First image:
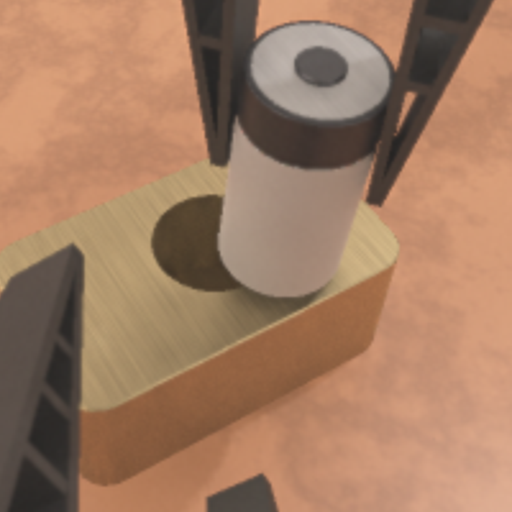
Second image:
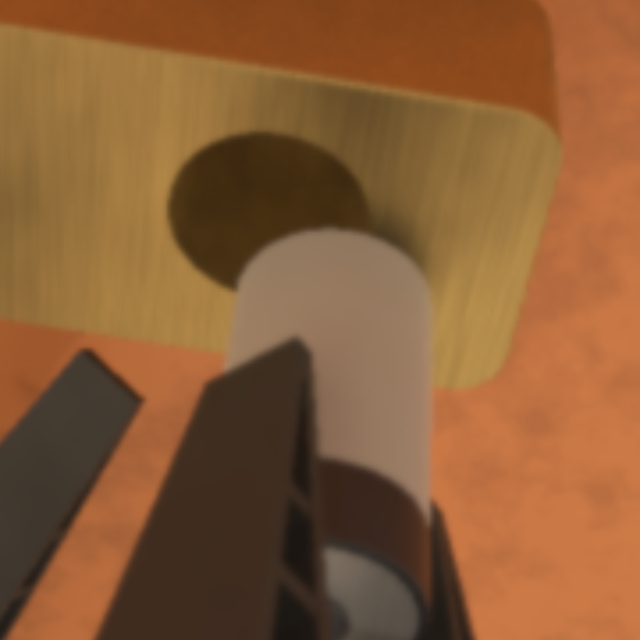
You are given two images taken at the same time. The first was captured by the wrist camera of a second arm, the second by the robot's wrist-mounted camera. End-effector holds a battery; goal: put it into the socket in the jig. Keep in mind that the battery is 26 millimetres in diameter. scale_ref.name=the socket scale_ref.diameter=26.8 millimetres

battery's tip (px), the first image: (279, 247)
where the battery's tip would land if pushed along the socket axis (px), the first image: (278, 254)
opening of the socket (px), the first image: (213, 241)
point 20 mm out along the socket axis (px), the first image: (215, 178)
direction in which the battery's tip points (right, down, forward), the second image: [0.04, -0.64, 0.77]
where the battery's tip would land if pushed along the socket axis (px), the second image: (335, 292)
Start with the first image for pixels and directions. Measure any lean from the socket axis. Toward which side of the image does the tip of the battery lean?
Left
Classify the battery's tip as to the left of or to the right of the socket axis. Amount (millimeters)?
14.2 mm right
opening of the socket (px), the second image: (269, 219)
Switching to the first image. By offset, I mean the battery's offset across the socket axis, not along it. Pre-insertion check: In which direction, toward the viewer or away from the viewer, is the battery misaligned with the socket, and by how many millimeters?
Toward the viewer, 2.1 mm
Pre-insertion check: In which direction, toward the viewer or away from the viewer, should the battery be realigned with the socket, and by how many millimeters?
Away from the viewer, 2.1 mm
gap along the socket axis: 2.6 mm
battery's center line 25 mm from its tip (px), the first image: (297, 168)
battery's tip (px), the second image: (334, 303)
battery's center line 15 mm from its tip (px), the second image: (327, 383)
